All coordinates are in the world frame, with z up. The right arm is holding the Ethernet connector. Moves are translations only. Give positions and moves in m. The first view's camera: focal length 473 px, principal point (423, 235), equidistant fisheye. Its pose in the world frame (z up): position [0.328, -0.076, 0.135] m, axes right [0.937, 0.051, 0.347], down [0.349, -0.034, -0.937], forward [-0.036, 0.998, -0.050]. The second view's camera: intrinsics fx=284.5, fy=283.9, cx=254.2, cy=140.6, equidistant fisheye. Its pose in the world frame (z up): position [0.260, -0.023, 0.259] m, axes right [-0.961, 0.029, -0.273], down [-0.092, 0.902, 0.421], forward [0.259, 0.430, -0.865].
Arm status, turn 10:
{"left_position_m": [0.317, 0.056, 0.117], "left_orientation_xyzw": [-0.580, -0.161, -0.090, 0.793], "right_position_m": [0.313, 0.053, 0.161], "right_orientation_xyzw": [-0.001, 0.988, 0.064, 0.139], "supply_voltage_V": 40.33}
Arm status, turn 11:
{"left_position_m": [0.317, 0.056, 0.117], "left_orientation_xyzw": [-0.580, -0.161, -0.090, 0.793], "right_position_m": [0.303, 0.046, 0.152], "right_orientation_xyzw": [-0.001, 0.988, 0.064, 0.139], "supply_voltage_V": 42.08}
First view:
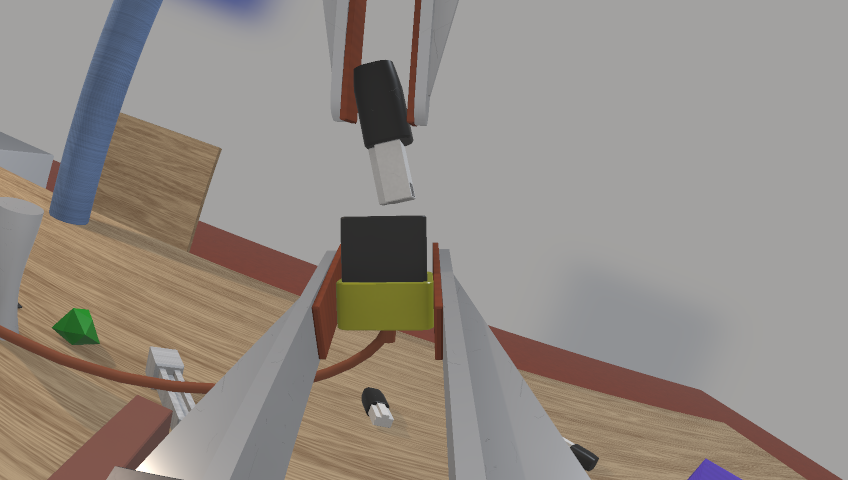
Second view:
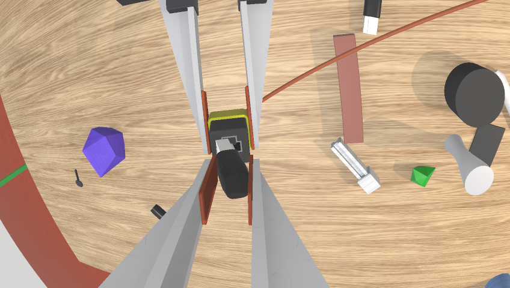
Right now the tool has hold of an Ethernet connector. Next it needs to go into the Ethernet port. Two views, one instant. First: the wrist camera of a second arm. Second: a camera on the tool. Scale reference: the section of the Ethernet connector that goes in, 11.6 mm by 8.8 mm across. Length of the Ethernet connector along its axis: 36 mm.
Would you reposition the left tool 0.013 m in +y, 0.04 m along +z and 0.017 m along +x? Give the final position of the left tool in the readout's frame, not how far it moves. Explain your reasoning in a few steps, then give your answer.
Now at [0.317, 0.056, 0.117]
Move by [0.017, 0.013, 0.040]
x: 0.317 + 0.017 = 0.334
y: 0.056 + 0.013 = 0.069
z: 0.117 + 0.040 = 0.157
Final answer: [0.334, 0.069, 0.157]
